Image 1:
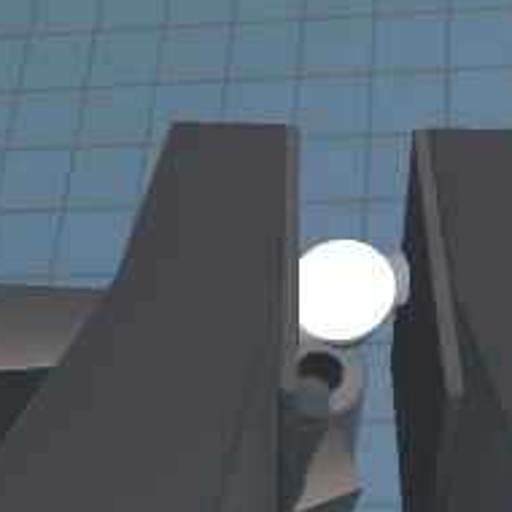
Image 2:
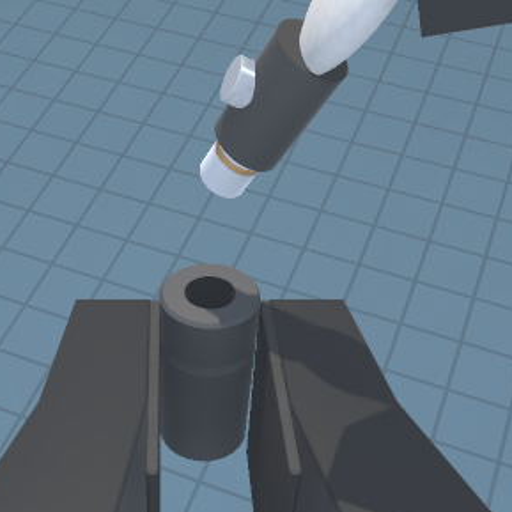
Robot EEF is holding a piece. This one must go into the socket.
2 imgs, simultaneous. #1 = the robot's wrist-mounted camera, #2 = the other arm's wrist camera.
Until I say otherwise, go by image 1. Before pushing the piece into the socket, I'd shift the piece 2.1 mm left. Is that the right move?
Not yet. Swing the piece's rear end 28 degrees away from the camera, pivoting on its tip. Then make that move, and slide it straight in.
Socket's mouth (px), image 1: x=319, y=372
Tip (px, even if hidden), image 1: x=343, y=317
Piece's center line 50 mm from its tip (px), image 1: x=340, y=290
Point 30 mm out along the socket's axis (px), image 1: x=331, y=226
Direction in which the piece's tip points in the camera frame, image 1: [0.03, 0.03, 1.00]
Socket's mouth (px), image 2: x=210, y=292
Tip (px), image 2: x=220, y=179
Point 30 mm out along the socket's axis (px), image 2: x=225, y=4
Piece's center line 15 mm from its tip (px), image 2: x=306, y=60
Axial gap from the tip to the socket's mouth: 12.7 mm
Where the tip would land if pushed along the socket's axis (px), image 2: x=214, y=281
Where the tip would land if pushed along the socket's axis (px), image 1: x=337, y=372
